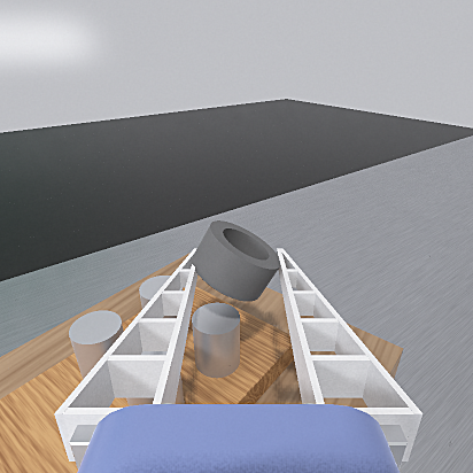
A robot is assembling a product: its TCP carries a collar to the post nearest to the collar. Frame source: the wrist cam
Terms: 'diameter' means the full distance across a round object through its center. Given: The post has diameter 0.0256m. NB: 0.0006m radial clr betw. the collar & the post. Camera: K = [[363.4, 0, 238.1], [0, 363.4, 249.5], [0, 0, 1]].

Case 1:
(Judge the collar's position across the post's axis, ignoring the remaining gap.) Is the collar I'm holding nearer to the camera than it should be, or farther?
It's farther than it should be.

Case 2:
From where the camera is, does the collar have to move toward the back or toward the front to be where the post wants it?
front

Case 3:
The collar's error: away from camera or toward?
Away from the camera.

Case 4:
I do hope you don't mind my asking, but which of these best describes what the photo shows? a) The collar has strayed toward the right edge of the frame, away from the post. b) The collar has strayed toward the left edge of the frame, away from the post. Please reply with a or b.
a

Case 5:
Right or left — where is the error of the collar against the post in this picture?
Right

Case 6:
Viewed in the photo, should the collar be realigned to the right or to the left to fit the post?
Left

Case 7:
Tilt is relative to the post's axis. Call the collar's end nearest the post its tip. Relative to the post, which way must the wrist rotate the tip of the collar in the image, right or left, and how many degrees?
Right, 29.4 degrees

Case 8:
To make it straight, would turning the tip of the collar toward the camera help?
No

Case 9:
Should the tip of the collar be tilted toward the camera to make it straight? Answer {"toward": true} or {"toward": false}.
{"toward": false}
